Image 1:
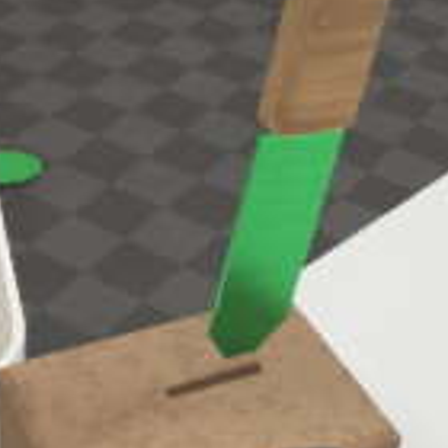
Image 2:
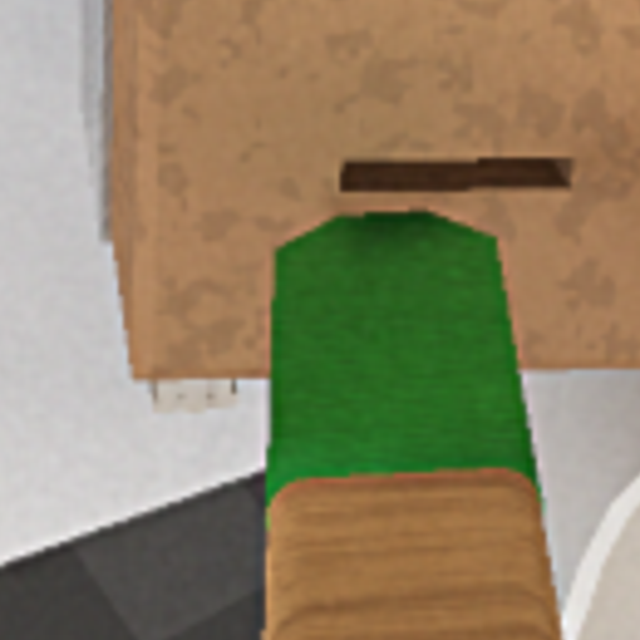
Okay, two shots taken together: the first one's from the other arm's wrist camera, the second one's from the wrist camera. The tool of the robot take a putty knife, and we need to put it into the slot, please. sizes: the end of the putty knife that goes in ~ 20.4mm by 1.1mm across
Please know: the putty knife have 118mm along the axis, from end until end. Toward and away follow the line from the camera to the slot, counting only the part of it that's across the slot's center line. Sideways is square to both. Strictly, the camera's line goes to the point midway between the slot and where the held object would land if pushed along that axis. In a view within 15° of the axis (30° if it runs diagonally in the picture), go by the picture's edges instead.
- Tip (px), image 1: (239, 354)
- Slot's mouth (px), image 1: (214, 380)
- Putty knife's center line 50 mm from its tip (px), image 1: (296, 155)
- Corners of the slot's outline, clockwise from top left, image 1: (163, 388), (256, 361), (264, 371), (170, 398)
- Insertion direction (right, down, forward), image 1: [-0.03, 0.72, 0.70]
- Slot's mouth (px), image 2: (457, 174)
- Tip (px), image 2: (382, 214)
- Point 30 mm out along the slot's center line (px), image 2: (524, 309)
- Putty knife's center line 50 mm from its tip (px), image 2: (401, 472)
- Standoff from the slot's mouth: 2.3 mm
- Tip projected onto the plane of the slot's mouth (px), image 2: (379, 205)
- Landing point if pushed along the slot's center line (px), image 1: (238, 362)
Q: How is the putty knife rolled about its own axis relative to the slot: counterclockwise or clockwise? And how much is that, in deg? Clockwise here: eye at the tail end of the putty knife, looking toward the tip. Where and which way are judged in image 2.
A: Counterclockwise, 6°
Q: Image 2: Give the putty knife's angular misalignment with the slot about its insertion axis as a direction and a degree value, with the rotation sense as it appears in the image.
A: anticlockwise 6 deg
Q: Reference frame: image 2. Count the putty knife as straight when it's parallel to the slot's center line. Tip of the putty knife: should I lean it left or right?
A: Left.
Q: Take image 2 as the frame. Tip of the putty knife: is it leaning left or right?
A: Right.
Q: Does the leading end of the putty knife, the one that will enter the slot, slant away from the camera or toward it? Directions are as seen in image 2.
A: away
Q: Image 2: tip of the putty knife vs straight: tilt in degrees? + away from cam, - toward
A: +3°
